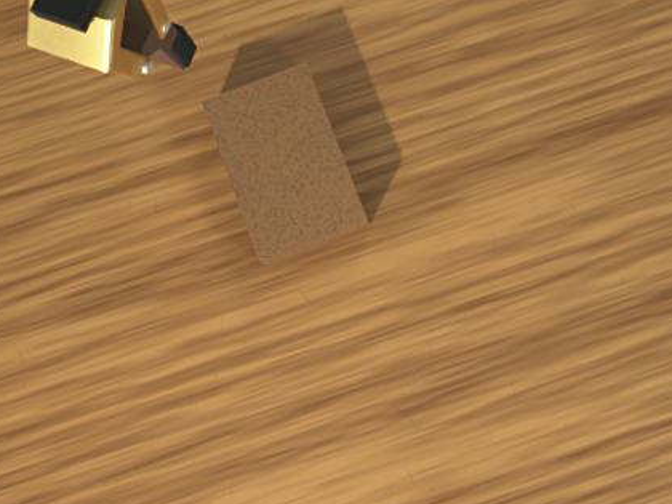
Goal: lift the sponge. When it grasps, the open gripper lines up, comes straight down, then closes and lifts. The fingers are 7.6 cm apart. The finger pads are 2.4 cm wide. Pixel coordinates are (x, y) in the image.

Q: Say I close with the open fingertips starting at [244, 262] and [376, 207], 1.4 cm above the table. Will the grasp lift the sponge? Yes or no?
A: Yes
